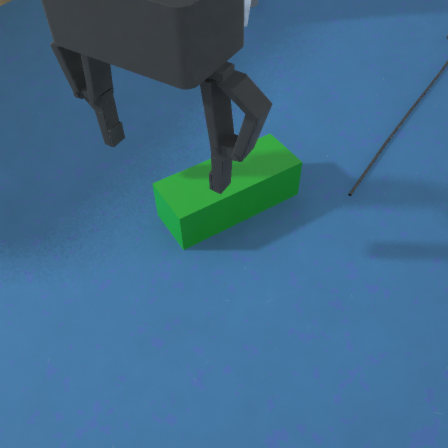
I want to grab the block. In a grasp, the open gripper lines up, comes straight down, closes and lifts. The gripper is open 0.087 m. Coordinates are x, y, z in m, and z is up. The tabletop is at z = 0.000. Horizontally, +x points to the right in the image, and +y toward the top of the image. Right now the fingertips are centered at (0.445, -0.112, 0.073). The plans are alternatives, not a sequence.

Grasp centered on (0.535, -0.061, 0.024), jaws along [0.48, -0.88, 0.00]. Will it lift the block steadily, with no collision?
Yes

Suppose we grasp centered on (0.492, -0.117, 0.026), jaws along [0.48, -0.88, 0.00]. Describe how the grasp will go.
A finger hits the block on the way in.

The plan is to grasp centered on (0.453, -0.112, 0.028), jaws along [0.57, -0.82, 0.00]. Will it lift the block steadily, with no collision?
Yes
